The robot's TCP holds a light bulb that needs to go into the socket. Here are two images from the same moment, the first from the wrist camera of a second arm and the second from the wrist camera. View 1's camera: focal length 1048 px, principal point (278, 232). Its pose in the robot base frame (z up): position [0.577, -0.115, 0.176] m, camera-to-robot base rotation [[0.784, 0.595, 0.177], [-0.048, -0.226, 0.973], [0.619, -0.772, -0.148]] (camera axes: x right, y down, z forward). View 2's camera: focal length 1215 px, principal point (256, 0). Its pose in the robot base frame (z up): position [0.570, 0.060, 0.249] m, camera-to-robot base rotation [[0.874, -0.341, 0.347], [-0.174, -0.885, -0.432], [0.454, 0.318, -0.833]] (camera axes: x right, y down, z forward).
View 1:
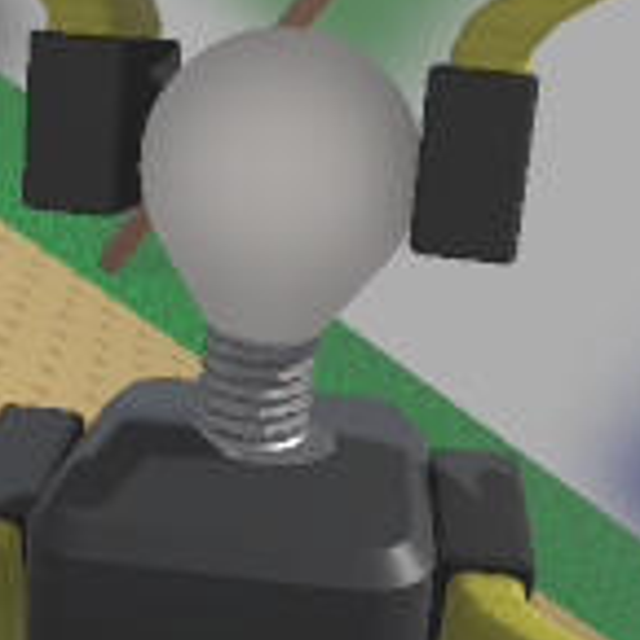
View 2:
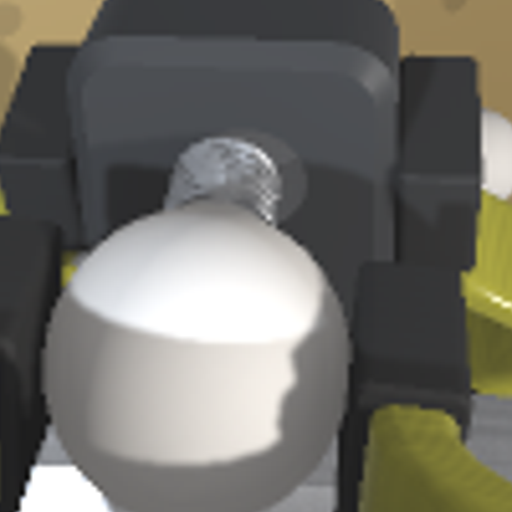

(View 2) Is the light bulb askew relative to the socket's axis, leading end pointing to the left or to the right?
Left
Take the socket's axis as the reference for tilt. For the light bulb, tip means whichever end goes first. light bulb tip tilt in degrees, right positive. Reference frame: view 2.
-3
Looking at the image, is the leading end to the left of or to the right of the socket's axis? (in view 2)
Left
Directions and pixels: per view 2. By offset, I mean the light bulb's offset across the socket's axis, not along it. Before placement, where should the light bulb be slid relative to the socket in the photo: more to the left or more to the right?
It should be slid more to the right.
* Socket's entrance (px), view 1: (272, 437)
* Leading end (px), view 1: (250, 430)
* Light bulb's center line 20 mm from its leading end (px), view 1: (272, 245)
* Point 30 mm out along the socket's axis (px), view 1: (292, 151)
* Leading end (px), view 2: (226, 179)
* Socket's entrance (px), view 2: (247, 179)
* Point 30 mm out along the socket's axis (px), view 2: (205, 378)
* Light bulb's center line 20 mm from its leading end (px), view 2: (207, 302)
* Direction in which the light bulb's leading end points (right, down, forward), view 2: [0.07, -0.46, 0.89]
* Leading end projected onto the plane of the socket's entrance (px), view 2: (226, 177)
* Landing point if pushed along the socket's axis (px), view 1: (249, 434)
